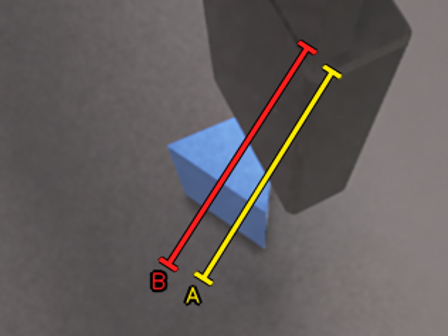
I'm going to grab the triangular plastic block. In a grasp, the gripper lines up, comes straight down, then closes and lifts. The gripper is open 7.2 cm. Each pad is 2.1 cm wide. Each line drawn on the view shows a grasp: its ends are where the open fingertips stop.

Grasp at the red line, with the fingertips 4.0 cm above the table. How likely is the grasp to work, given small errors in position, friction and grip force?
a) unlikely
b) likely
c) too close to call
b
